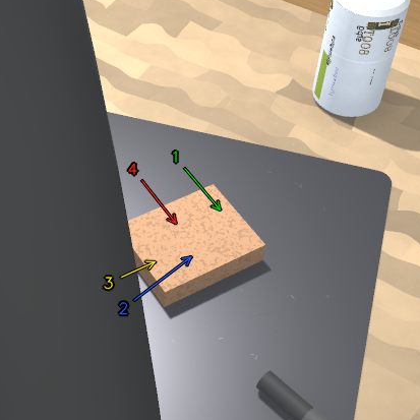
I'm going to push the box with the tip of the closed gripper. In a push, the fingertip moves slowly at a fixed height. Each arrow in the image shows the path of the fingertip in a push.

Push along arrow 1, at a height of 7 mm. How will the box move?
It slides, and turns clockwise by about 15° (seen from above).
